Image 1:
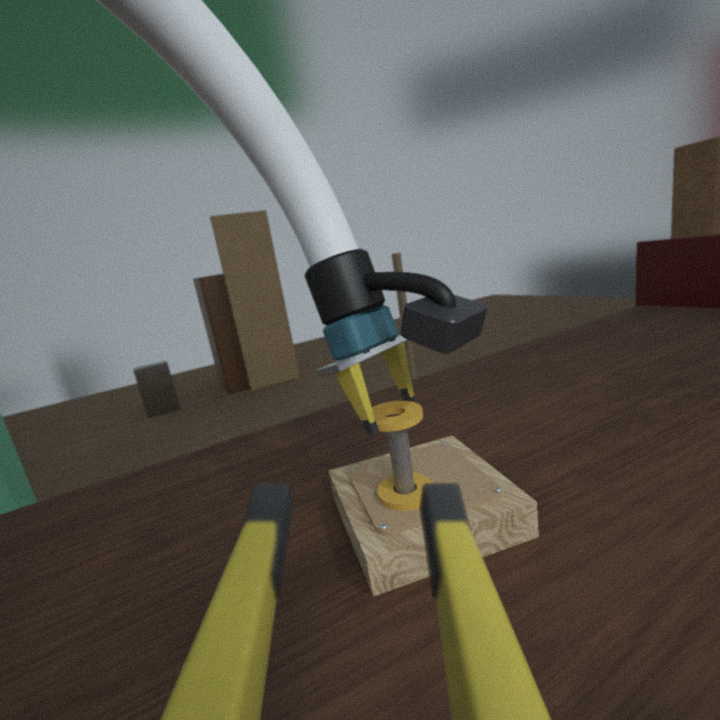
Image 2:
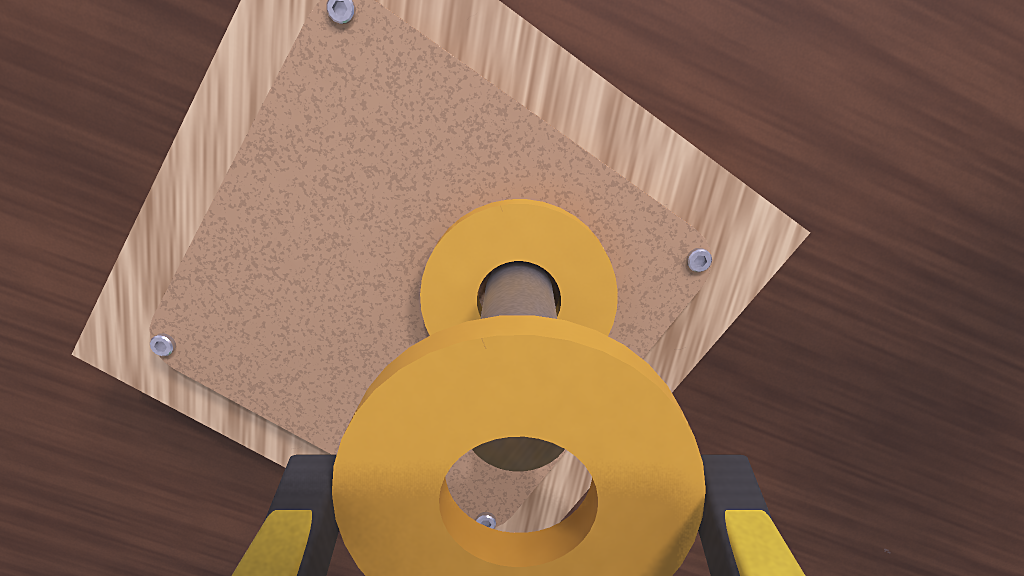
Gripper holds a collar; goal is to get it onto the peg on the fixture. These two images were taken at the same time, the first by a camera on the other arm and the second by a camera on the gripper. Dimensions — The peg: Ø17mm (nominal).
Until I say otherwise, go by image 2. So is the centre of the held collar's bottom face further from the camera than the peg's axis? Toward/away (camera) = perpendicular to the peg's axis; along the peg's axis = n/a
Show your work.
Image 2: leading end at x=518, y=473, peg at x=518, y=425
Image 1: leading end at x=393, y=418, peg at x=396, y=430
Let g be the gap along the axis, d the offset away from image 2's camera, and s the offset to the right in image 2
s ≈ 0.1 mm
In image 2 it looks 6.5 mm out along the axis: 0.54 g + 0.84 d = 6.5
In image 1 it looks 9.4 mm out along the axis: 0.91 g + 0.26 d - 0.33 s = 9.4
Solving: g = 10.0 mm, d = 1.3 mm
=> Yes

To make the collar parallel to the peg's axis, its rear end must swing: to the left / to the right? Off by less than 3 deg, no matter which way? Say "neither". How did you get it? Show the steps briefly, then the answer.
Leading end at x=518, y=473
10 mm back along its center line: x=518, y=525
If it were straight, that would be at x=518, y=525
The difference has a component of 0.2 px to the left
At about 8.16 px/mm, that's 0.2 / 8.16 = 0.0 mm
Its rear end leans asin(0.0 / 10) = 0° that way
=> neither
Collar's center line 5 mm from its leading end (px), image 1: x=392, y=413
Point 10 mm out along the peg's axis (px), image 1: x=395, y=419
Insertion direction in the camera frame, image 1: [0.16, 0.95, 0.25]
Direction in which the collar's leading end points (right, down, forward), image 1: [0.16, 0.96, 0.25]
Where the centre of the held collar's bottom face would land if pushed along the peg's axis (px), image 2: x=518, y=433
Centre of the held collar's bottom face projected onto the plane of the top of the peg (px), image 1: x=395, y=429
